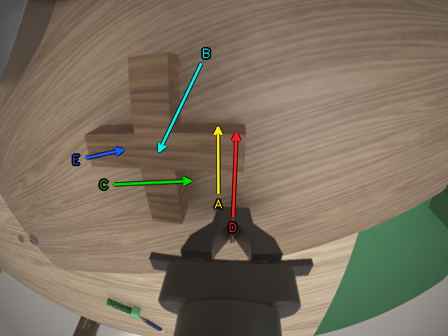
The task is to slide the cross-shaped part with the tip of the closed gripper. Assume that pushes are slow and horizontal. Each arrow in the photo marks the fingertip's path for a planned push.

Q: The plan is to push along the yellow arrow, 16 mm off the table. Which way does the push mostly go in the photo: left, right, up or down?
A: up

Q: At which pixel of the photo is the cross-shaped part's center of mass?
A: [160, 145]

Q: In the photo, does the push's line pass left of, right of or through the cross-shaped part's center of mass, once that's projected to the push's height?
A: Right of it

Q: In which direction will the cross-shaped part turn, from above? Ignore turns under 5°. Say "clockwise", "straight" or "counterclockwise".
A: counterclockwise
